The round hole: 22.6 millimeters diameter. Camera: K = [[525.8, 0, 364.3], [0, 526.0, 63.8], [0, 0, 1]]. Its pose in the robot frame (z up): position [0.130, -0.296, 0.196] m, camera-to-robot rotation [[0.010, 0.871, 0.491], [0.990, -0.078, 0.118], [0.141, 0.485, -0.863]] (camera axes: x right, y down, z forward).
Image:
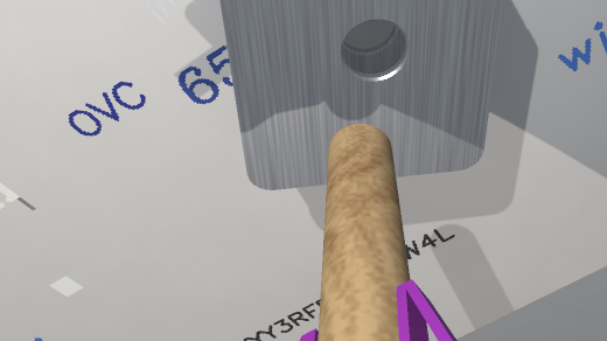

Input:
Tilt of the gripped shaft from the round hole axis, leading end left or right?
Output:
Right
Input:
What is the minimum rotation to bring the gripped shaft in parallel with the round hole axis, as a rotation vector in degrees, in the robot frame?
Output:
[-6, 5, 0]
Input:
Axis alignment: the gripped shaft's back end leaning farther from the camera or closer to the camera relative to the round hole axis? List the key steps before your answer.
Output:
If it were straight, the gripped shaft would be seen about 39° from end-on
It's seen about 34° from end-on
Its back end leans 39 - 34 = 5° closer to the camera, so its leading end points farther from the camera
Final answer: Closer
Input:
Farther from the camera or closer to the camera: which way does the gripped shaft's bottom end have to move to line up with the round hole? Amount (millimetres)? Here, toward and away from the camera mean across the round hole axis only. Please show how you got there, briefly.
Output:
Leading end at (360, 148), round hole at (375, 51)
Gap along the axis ≈ 28.1 mm
Pushed straight in, it lands at (349, 100)
Its miss has a component of 41.0 px farther from the camera
Scale that way ≈ 2.39 px/mm
Offset = 41.0 / 2.39 = 17.2 mm
Final answer: Closer, 17.2 mm
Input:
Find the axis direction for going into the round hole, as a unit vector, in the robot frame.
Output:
[0.00, 0.00, -1.00]
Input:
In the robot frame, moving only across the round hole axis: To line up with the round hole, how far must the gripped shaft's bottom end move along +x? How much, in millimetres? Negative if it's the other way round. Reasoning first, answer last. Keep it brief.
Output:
Move right ≈ 13.4 mm, along [-0.21, 0.98, 0.00]
Move farther from the camera ≈ -17.2 mm, along [0.98, 0.21, 0.00]
x: 13.4 × -0.21 + -17.2 × 0.98 = -19.7 mm
Final answer: -19.7
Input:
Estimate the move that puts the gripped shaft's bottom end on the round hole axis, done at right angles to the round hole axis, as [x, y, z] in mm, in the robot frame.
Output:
[-19.6, 9.4, 0.0]
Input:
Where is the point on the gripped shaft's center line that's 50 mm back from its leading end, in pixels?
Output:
(365, 269)
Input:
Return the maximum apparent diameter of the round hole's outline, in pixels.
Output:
65 px
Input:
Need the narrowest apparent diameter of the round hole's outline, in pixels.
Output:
56 px
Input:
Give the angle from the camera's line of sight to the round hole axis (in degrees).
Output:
29°
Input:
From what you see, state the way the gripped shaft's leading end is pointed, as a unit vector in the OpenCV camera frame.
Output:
[-0.03, -0.41, 0.91]
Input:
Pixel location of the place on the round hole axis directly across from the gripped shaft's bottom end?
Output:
(390, 94)
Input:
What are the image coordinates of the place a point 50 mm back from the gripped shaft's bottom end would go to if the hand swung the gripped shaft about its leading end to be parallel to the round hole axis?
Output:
(388, 281)
